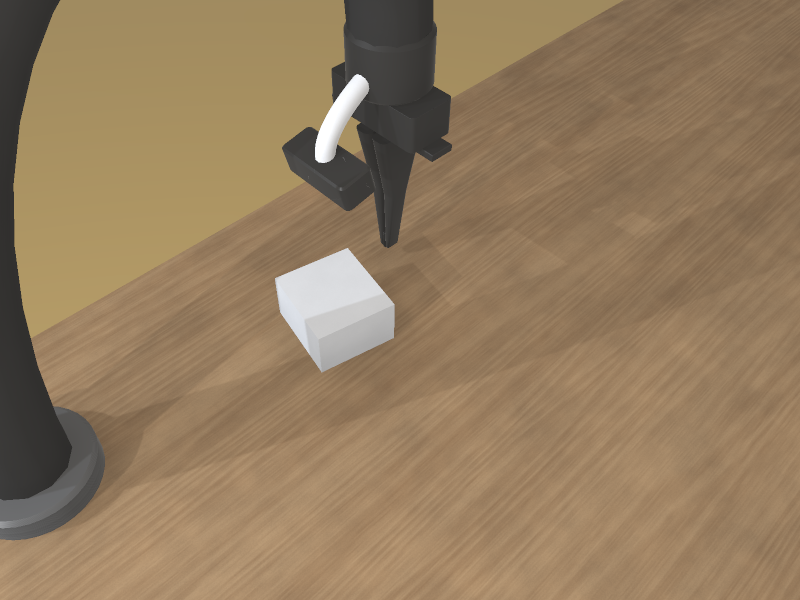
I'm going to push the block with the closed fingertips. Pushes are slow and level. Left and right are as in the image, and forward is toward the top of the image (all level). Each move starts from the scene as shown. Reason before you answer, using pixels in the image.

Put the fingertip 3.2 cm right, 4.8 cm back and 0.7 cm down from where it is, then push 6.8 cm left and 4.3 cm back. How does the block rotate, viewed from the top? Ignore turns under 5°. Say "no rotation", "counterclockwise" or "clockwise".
Center of mass: (335, 308)
Path: (428, 290) to (342, 330)
Looking along the push, its line passes 1.1 cm left of the center of mass.
Pushing on the left turns it clockwise.
Answer: clockwise

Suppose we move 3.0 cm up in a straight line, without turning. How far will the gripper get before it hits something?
Path of the gripper's tip: (389, 243) to (389, 217)
Height above the table: 1.2 cm to 4.2 cm
Nothing is in the way.
Answer: All the way

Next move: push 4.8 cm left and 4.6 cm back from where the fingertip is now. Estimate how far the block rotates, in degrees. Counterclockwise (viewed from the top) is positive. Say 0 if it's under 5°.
Center of mass: (335, 308)
Path: (389, 243) to (330, 282)
Looking along the push, its line passes 2.9 cm right of the center of mass.
Pushing on the right turns it counterclockwise.
Answer: 22

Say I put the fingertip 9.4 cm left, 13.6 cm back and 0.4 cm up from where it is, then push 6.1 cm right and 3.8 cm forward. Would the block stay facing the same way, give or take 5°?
Center of mass: (335, 308)
Path: (257, 368) to (343, 328)
Looking along the push, its line passes 1.9 cm right of the center of mass.
Pushing on the right turns it counterclockwise.
Answer: No

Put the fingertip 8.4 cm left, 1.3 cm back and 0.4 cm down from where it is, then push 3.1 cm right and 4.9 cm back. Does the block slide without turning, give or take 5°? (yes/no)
Center of mass: (335, 308)
Path: (289, 256) to (322, 300)
The line of the push goes through the center of mass.
That leaves almost no lever to turn it.
Answer: yes

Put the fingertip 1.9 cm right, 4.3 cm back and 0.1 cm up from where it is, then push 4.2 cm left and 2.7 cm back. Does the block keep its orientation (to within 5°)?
Center of mass: (335, 308)
Path: (411, 279) to (358, 303)
The line of the push goes through the center of mass.
That leaves almost no lever to turn it.
Answer: Yes.
